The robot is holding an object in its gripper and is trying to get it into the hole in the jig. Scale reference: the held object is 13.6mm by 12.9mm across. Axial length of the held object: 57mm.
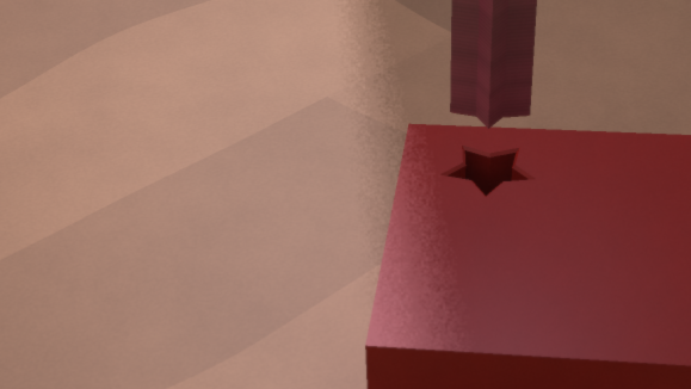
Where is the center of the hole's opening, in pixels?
(488, 168)
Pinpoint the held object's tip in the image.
(490, 108)
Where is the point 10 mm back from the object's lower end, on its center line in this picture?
(492, 56)
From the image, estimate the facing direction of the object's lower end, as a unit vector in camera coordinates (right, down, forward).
[0.04, 0.75, 0.66]
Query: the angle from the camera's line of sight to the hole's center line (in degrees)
57°
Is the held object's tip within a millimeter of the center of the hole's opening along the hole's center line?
no
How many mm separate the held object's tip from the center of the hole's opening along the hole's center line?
13.0 mm
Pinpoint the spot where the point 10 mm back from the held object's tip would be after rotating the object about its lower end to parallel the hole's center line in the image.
(492, 56)
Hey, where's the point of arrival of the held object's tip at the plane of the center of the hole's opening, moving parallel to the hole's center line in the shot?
(488, 171)
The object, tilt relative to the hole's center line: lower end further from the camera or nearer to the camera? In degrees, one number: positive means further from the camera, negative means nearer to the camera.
0
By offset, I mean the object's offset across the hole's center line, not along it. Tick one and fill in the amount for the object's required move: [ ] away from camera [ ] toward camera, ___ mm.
Away from camera, 1.1 mm
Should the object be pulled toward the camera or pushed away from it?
pushed
